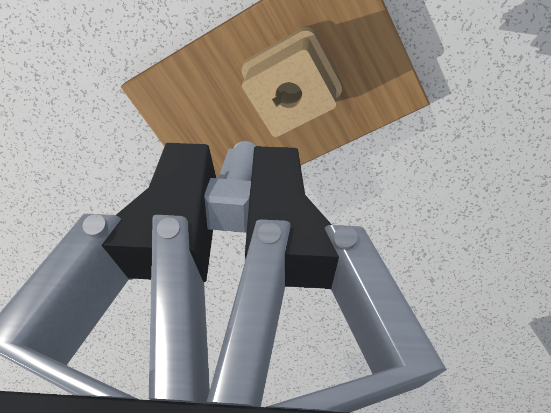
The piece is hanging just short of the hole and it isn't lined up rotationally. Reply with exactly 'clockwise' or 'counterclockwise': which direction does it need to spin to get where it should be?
counterclockwise
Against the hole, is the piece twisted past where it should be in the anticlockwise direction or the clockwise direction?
clockwise
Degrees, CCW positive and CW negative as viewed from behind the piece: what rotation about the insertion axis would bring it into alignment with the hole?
31°
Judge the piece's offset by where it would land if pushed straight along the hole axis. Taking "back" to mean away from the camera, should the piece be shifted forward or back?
forward
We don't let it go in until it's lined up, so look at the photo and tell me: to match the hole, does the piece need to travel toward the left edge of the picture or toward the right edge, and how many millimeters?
Toward the right edge, 8 mm
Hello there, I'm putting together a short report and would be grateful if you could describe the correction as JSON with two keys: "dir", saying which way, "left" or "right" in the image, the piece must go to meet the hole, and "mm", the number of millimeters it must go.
{"dir": "right", "mm": 8}
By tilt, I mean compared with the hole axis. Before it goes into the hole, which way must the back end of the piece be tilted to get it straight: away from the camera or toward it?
The back end must be tilted 7° toward the camera.
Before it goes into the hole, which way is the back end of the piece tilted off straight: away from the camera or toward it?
The back end is tilted 7° away from the camera.
